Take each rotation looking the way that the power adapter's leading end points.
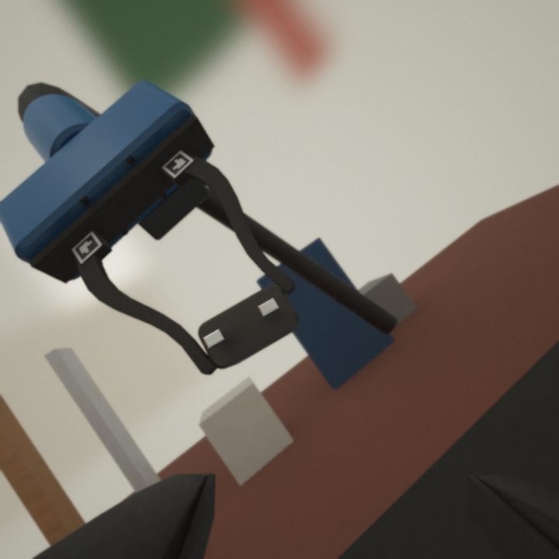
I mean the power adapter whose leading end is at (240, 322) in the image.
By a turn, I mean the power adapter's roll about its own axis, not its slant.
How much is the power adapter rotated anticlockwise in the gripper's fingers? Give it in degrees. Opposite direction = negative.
15.8
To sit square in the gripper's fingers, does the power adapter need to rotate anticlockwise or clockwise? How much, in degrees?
15.8° clockwise
